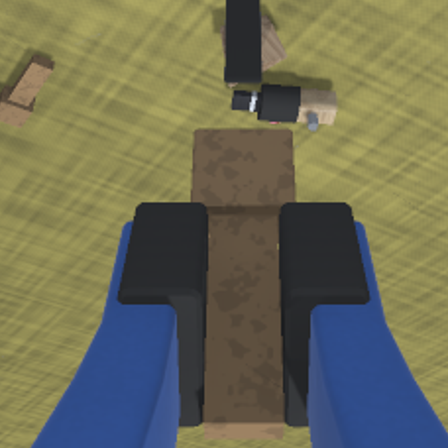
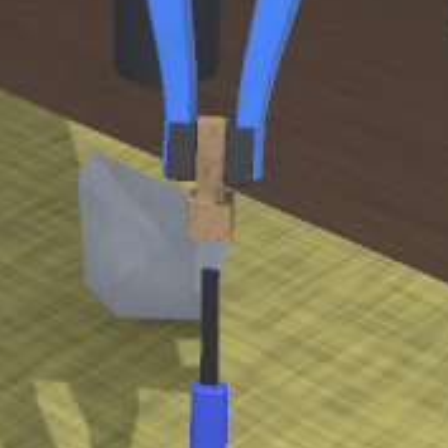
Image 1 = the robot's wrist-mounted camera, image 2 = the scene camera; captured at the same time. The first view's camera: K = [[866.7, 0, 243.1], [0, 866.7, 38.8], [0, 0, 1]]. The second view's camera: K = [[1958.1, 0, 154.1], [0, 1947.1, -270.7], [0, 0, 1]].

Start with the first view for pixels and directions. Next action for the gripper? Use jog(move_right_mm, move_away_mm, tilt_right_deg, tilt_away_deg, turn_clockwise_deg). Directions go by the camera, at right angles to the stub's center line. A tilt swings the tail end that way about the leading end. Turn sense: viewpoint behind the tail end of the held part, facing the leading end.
jog(0.0, 0.1, 0, 0, 0)
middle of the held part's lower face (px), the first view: (243, 147)
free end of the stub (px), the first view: (243, 81)
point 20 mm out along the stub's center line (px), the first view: (243, 202)
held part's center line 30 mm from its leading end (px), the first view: (243, 372)
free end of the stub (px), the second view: (210, 269)
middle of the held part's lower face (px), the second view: (210, 233)
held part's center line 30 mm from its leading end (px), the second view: (212, 139)
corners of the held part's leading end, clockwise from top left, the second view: (191, 224), (234, 228), (230, 242), (187, 238)
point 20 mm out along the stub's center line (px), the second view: (211, 207)
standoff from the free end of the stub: 12 mm
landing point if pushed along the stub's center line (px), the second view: (210, 268)
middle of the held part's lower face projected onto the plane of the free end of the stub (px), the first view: (243, 81)
